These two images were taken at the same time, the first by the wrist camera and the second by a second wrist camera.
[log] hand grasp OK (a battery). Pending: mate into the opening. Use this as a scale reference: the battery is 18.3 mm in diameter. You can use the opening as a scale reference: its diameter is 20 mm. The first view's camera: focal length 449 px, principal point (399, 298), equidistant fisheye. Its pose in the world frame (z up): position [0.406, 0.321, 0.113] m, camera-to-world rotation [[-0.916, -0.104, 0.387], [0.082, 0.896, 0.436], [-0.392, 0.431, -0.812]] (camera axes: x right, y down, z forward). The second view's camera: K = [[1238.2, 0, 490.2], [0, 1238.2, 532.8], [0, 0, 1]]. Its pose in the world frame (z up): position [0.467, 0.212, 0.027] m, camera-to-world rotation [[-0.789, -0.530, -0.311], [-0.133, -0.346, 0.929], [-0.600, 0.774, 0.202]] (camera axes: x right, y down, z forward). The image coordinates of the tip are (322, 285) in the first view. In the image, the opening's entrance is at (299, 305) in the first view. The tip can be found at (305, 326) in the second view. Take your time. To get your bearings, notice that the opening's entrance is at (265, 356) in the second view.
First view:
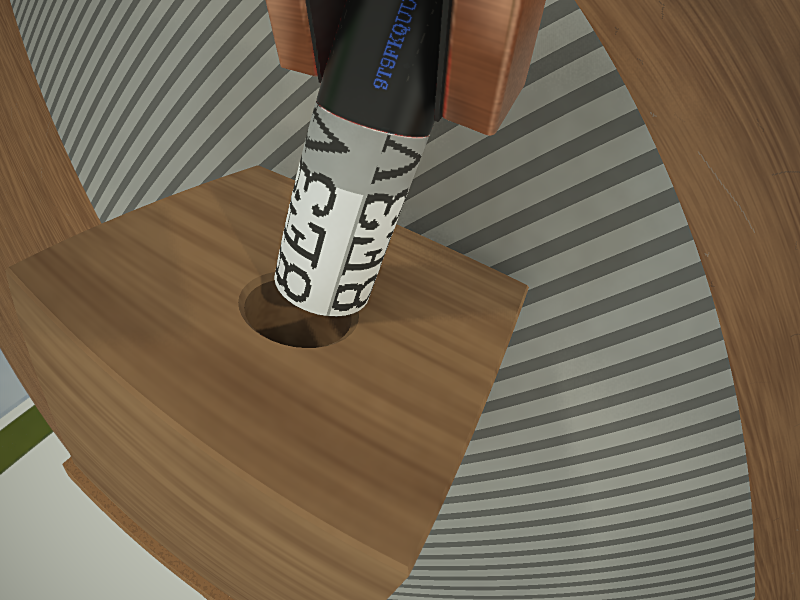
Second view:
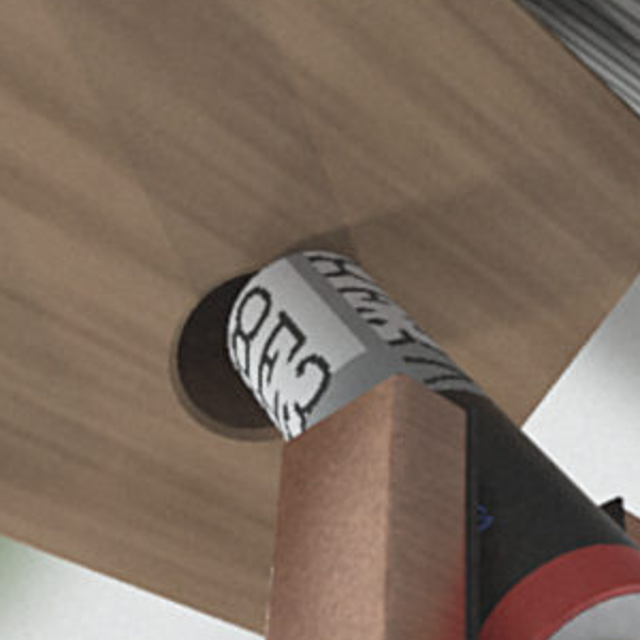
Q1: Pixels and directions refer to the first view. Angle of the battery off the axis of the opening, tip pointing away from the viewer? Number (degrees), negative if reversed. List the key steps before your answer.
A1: If it were straight, the battery would be seen about 56° from end-on
It's seen about 55° from end-on
Its tail end leans 56 - 55 = 1° toward the viewer, so its tip points away from the viewer
Answer: 1

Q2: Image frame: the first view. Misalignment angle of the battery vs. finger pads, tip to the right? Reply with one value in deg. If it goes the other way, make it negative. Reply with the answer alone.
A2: -3

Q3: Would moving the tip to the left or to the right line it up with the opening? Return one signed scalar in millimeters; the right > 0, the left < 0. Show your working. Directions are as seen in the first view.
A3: Tip at (322, 285), opening at (299, 305)
Gap along the axis ≈ 2.1 mm
Pushed straight in, it lands at (320, 294)
Its miss has a component of 18.3 px to the right
Scale that way ≈ 5.34 px/mm
Offset = 18.3 / 5.34 = 3.4 mm
Answer: -3.4

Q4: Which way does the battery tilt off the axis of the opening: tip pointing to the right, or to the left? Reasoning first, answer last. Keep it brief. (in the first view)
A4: Tip at (322, 285)
30 mm back along its center line: (367, 134)
If it were straight, that would be at (357, 131)
The difference has a component of 9.9 px to the right
At about 6.36 px/mm, that's 9.9 / 6.36 = 1.6 mm
Its tail end leans asin(1.6 / 30) = 3° that way, so its tip points to the left
Answer: Left

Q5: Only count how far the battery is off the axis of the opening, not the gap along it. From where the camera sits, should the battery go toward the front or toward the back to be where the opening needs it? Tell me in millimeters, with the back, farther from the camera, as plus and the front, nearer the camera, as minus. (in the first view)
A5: -4.8 mm

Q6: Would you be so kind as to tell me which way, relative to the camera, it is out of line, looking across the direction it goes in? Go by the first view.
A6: Away from the camera

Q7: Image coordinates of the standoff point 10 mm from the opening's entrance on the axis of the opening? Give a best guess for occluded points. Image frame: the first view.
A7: (307, 259)

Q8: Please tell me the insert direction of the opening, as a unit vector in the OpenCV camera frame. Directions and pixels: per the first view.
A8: [-0.27, 0.79, 0.55]

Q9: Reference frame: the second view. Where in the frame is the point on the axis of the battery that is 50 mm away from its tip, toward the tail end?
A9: (512, 572)

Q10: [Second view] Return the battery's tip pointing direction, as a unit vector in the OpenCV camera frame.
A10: [-0.46, -0.54, 0.71]

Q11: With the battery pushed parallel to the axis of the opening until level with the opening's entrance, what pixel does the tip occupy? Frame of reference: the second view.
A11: (300, 319)

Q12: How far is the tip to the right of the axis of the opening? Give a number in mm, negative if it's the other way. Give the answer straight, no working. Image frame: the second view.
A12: 4.5
